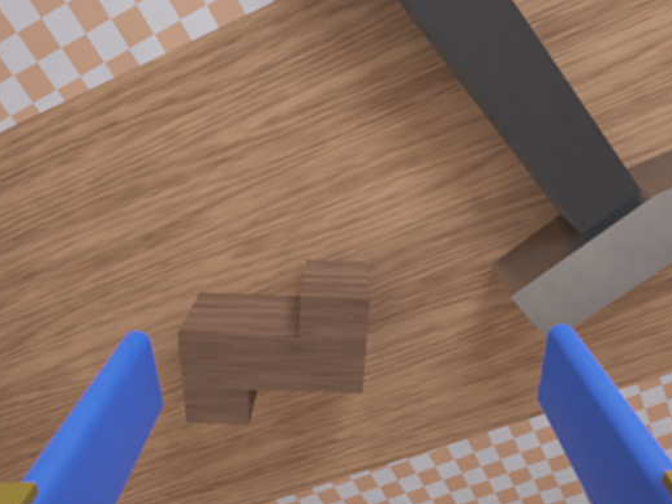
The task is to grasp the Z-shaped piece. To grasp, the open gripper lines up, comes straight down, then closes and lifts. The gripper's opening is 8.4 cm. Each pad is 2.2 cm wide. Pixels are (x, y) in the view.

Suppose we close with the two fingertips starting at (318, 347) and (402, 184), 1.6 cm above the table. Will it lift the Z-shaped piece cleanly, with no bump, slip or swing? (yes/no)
no
